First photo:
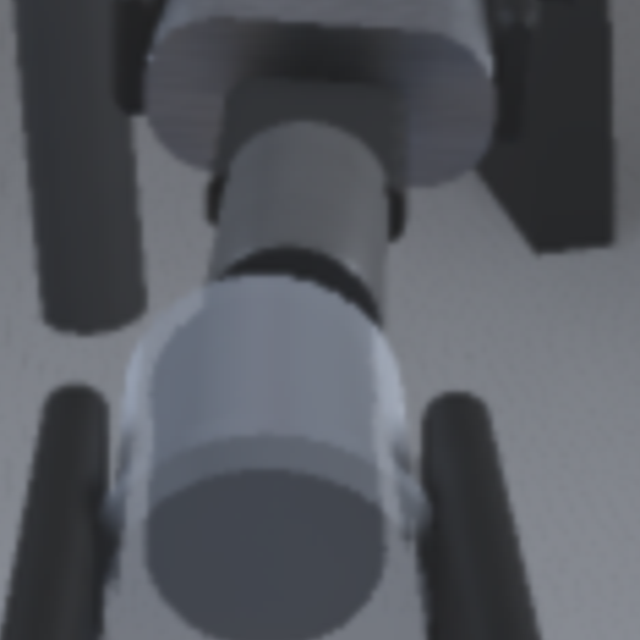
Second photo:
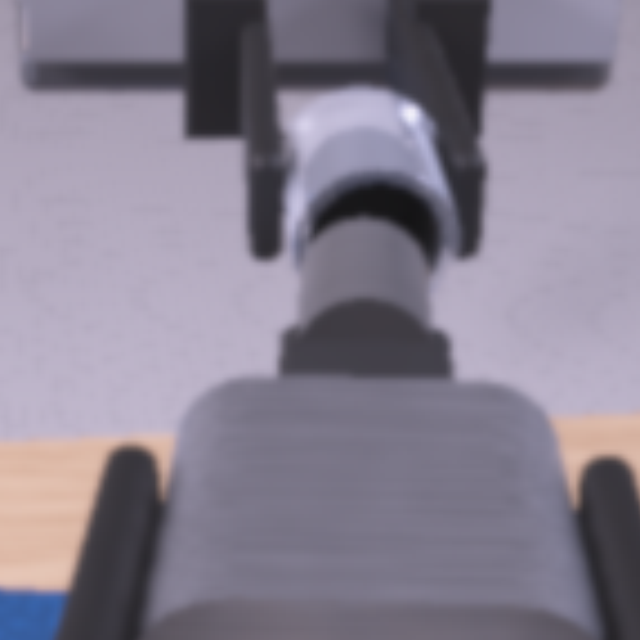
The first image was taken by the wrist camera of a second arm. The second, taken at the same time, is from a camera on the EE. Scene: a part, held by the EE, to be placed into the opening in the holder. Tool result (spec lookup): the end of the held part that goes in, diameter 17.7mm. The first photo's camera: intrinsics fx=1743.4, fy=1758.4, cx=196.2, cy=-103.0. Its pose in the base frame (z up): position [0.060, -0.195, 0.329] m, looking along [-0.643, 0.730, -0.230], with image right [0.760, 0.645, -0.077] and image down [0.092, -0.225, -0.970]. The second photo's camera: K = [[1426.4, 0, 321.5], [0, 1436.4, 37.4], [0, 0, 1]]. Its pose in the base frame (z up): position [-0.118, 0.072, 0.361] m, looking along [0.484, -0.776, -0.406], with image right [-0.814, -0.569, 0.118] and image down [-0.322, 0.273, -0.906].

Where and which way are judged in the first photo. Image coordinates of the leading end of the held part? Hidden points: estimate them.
(291, 323)
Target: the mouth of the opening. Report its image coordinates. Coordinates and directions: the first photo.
(262, 396)
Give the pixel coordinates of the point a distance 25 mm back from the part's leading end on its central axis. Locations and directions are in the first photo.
(307, 189)
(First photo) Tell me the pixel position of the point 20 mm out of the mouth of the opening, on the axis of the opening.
(260, 282)
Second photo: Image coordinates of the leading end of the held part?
(363, 275)
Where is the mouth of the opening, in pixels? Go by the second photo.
(375, 244)
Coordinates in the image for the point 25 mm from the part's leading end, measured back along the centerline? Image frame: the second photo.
(365, 368)
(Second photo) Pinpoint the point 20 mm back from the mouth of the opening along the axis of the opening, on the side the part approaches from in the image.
(391, 317)
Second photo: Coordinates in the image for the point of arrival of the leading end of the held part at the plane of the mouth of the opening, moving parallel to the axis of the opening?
(356, 238)
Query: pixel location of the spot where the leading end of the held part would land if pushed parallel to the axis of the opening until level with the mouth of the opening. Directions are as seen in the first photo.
(294, 387)
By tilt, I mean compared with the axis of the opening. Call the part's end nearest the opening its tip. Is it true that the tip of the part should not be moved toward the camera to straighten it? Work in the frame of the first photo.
No
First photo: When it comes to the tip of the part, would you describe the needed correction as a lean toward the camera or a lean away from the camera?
Toward
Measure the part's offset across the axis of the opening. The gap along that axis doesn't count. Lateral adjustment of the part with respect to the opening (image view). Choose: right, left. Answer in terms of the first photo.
Left
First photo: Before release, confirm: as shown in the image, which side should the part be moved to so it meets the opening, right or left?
Left
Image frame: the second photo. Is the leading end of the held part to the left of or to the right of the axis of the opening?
left
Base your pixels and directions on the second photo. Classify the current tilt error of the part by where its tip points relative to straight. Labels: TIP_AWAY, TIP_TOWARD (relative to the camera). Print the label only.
TIP_AWAY
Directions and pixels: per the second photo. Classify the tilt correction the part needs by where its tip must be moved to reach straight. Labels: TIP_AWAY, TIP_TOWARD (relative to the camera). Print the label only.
TIP_TOWARD
